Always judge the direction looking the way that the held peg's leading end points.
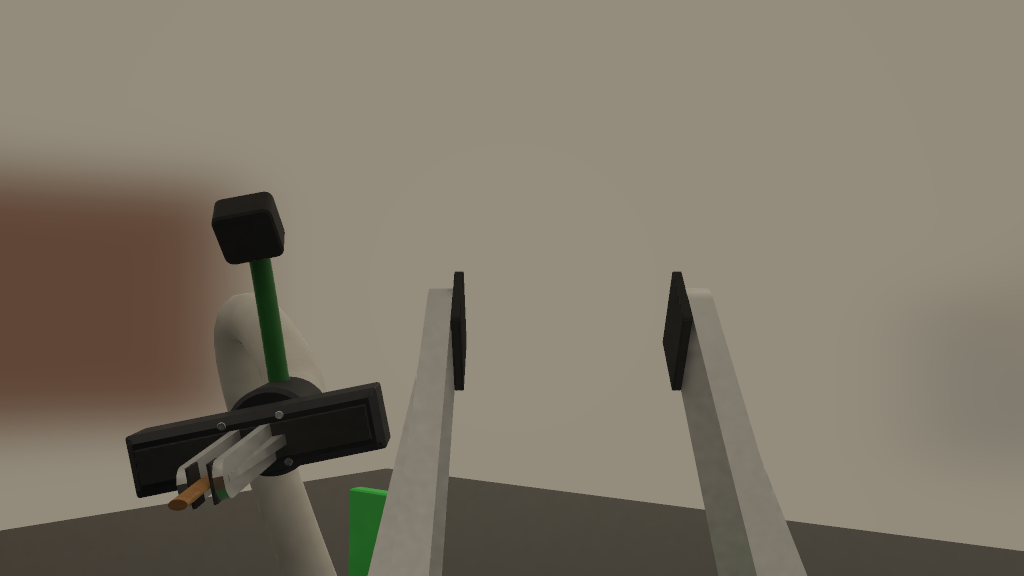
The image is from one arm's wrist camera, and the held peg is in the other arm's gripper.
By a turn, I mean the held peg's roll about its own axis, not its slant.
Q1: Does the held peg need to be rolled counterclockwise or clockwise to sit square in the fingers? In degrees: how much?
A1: Clockwise, 11.2°
